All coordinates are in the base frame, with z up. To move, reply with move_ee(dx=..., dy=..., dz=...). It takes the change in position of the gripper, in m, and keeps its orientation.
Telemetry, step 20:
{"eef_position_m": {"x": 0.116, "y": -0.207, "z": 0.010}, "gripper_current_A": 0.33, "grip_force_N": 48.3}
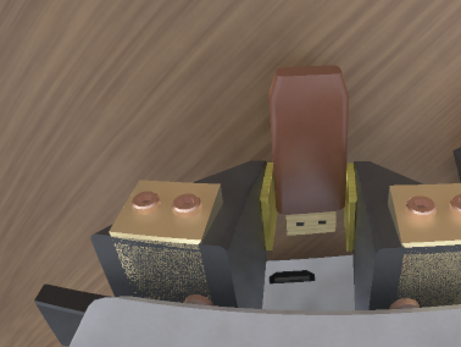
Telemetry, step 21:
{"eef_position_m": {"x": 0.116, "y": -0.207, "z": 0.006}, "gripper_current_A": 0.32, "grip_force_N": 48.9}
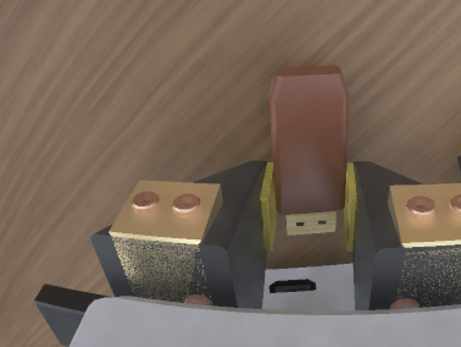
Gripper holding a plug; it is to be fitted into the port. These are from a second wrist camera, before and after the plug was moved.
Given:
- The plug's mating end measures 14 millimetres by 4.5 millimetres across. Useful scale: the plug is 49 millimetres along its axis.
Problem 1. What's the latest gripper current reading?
0.32 A
